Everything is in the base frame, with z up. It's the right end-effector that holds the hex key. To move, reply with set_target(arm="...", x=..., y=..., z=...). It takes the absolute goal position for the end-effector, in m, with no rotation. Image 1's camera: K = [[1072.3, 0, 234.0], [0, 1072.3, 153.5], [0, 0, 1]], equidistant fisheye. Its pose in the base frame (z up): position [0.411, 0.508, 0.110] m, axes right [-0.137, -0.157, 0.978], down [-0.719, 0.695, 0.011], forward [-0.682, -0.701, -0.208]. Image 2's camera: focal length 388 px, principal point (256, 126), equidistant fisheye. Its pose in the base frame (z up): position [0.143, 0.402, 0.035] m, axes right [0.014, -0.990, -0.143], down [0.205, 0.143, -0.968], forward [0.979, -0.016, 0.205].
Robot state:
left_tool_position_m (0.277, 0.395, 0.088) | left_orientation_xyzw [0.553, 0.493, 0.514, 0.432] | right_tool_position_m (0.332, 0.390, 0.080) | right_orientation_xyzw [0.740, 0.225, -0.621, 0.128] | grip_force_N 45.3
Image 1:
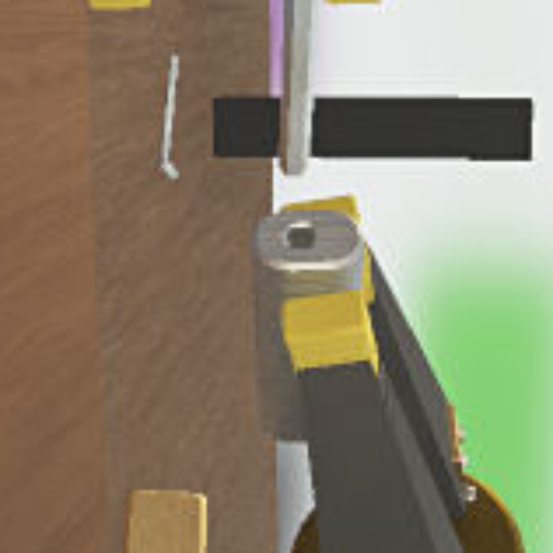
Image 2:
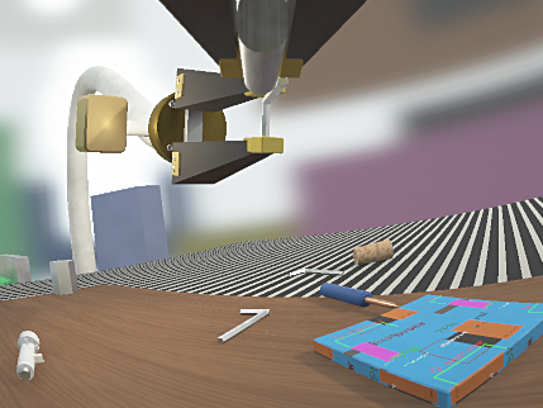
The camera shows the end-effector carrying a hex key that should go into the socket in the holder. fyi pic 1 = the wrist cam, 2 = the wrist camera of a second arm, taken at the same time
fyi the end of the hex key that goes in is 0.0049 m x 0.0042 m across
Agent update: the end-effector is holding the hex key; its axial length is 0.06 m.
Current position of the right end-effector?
(0.332, 0.390, 0.080)

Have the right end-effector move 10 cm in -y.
set_target(arm="right", x=0.332, y=0.290, z=0.080)
